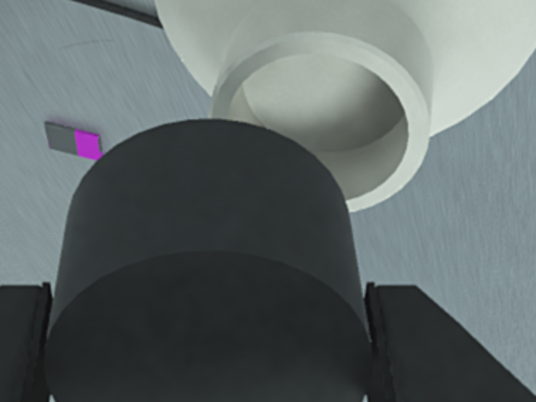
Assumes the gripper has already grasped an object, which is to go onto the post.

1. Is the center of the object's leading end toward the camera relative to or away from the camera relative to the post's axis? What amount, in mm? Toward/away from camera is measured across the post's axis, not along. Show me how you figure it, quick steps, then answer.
Leading end at (208, 240), post at (316, 133)
Gap along the axis ≈ 23.3 mm
Pushed straight on, it lands at (238, 132)
Its miss has a component of 16.2 px away from the camera
Scale that way ≈ 5.47 px/mm
Offset = 16.2 / 5.47 = 3.0 mm
Final answer: 3.0 mm away
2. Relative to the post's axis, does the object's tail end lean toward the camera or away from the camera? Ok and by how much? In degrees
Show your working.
If it were straight, the object would be seen about 46° from end-on
It's seen about 40° from end-on
Its tail end leans 46 - 40 = 6° toward the camera, so its leading end points away from the camera
Final answer: 6 degrees toward
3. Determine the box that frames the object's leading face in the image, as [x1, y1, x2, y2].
[67, 117, 349, 339]
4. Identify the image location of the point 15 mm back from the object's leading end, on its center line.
(208, 319)
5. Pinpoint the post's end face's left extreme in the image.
(213, 109)
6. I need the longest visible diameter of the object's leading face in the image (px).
283
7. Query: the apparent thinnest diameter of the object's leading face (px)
221
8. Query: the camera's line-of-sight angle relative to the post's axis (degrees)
38
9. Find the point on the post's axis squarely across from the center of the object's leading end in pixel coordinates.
(294, 244)
